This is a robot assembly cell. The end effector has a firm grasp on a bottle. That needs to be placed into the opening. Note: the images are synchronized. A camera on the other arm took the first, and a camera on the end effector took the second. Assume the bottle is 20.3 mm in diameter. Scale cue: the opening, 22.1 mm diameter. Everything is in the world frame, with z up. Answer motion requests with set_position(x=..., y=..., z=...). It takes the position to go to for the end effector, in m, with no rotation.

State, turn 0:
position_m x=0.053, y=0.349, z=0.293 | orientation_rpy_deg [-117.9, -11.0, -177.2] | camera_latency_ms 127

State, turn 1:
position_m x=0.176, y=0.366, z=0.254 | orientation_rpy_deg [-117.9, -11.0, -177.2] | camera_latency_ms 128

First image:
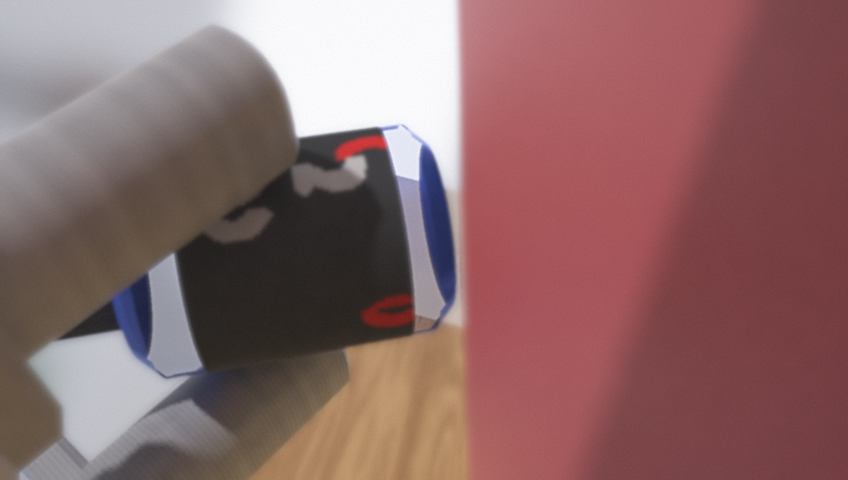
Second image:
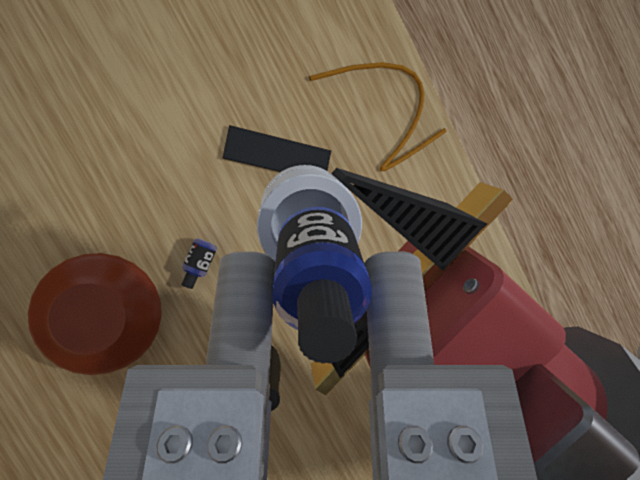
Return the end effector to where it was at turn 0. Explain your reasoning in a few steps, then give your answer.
Now at x=0.176, y=0.366, z=0.254
Move by x=-0.123, y=-0.017, z=0.039
x: 0.176 - 0.123 = 0.053
y: 0.366 - 0.017 = 0.349
z: 0.254 + 0.039 = 0.293
Final answer: set_position(x=0.053, y=0.349, z=0.293)
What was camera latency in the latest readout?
128 ms
